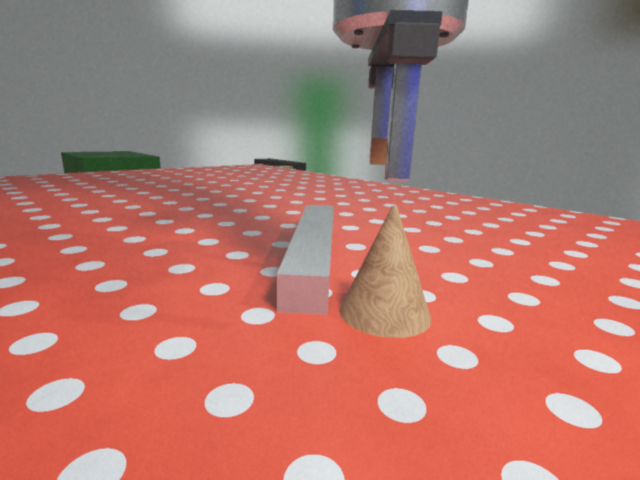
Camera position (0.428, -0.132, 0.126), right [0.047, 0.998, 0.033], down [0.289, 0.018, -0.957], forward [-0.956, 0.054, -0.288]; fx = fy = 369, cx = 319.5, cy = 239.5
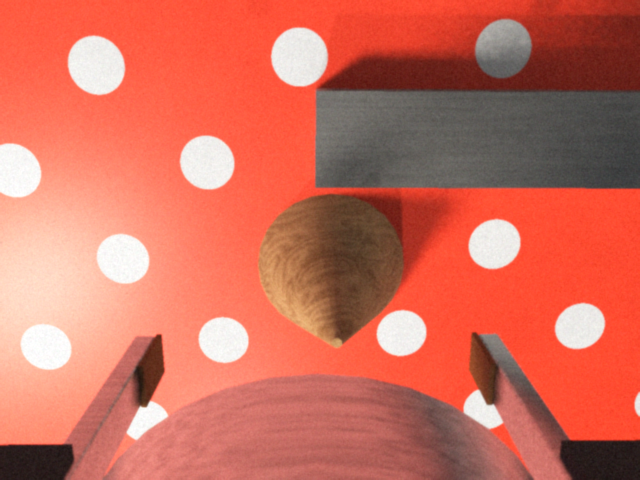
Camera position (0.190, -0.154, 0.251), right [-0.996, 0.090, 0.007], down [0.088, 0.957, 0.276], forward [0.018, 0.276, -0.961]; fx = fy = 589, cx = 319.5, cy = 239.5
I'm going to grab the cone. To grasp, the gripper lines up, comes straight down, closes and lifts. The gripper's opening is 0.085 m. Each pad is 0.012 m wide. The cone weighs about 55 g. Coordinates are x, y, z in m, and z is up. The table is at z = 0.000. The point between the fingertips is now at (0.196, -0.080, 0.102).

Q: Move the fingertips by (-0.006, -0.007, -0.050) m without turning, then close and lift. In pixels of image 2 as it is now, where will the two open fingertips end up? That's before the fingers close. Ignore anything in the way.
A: (211, 268) and (450, 266)

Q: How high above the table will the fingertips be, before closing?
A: 0.052 m

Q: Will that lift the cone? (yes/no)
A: no
